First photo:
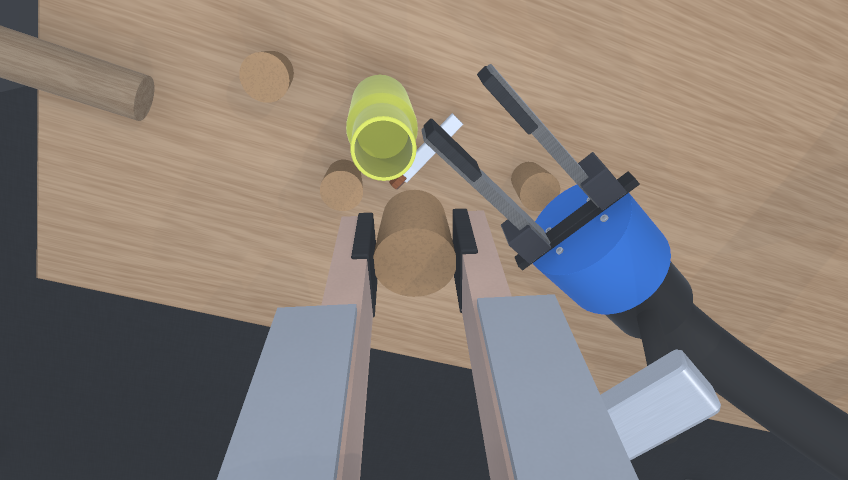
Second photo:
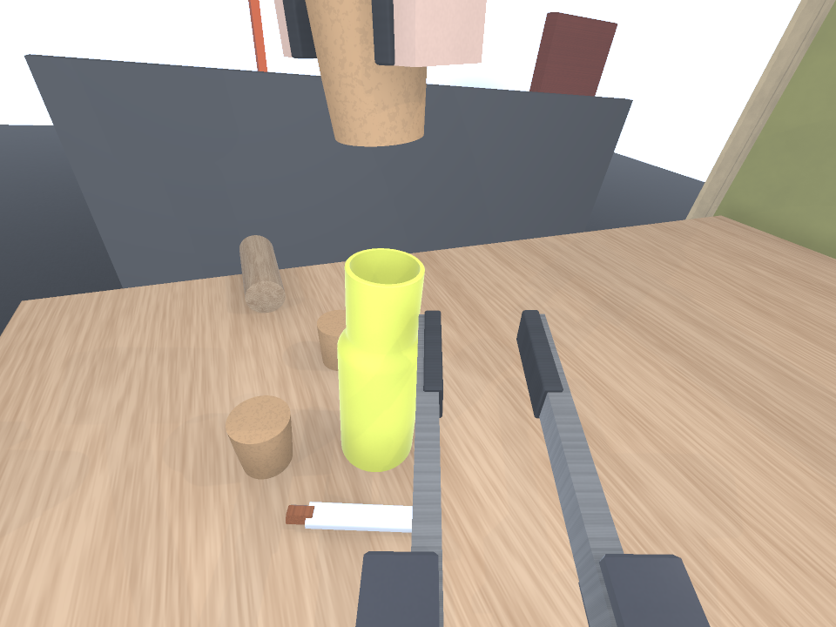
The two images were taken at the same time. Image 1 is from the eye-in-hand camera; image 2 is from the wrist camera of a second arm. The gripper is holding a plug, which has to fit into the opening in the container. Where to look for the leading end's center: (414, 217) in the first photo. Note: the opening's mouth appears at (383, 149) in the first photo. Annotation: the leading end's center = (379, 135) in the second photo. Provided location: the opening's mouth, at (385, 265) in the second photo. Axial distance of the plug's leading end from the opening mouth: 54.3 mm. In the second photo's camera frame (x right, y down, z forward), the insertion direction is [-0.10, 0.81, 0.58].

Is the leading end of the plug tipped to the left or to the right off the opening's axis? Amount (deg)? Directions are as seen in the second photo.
Right, 7.3°
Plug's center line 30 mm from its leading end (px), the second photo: (368, 7)
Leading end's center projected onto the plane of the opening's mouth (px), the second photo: (375, 288)
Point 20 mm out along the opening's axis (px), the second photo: (387, 221)

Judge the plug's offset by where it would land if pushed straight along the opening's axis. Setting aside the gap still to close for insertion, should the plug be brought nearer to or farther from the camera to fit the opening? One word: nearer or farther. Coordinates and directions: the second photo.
farther

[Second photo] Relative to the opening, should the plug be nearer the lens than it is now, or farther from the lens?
Farther
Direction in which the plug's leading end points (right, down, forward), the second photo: [0.03, 0.79, 0.61]

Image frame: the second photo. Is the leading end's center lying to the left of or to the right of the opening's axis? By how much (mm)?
Left, 3.7 mm

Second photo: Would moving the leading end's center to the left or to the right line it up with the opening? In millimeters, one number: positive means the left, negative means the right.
-3.7

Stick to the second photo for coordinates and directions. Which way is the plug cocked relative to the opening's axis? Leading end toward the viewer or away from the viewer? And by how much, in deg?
Away, 1.1°
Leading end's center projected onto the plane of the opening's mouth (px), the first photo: (406, 176)
